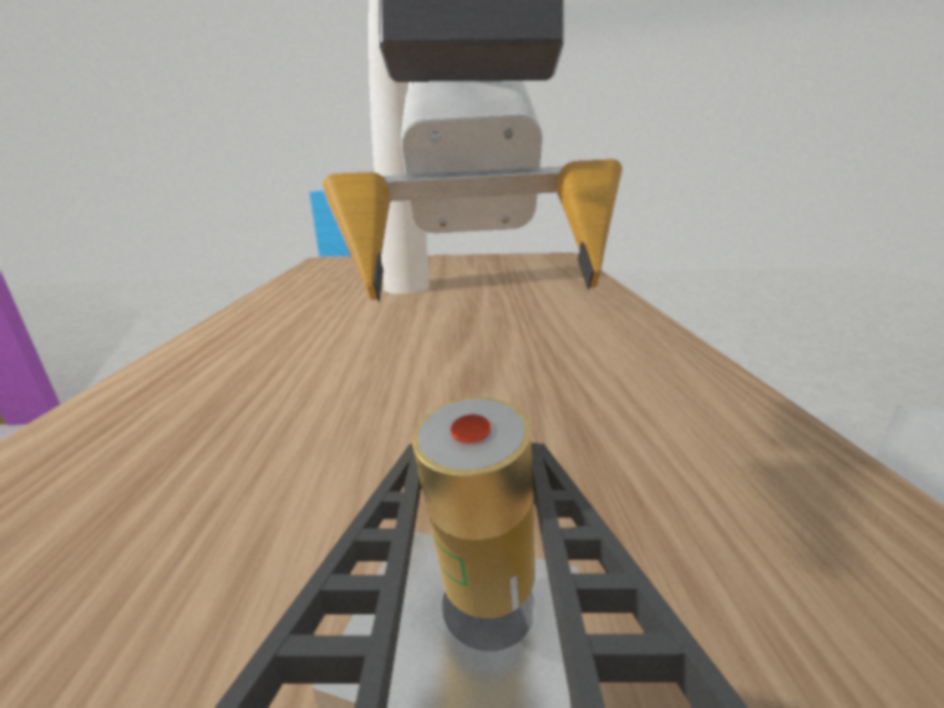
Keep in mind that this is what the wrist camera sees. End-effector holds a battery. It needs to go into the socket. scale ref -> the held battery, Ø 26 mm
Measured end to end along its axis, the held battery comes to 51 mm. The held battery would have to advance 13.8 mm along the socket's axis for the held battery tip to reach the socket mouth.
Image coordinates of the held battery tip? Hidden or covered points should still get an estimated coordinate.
(488, 570)
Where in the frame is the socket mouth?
(488, 603)
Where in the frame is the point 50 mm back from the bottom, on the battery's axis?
(470, 430)
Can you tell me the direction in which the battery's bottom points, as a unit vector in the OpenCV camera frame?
[0.10, 0.87, 0.49]
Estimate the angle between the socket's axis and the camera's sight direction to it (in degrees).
37°
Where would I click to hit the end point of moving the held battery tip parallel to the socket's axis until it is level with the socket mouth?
(488, 605)
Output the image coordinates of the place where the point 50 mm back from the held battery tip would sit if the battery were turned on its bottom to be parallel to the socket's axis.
(488, 415)
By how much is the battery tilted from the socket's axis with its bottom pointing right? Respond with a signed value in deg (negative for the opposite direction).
+5
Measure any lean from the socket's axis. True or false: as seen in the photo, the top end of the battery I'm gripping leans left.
True
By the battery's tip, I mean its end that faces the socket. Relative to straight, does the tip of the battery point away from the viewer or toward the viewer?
away
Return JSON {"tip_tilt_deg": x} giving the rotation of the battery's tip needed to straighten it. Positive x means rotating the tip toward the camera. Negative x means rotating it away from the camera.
{"tip_tilt_deg": 7}
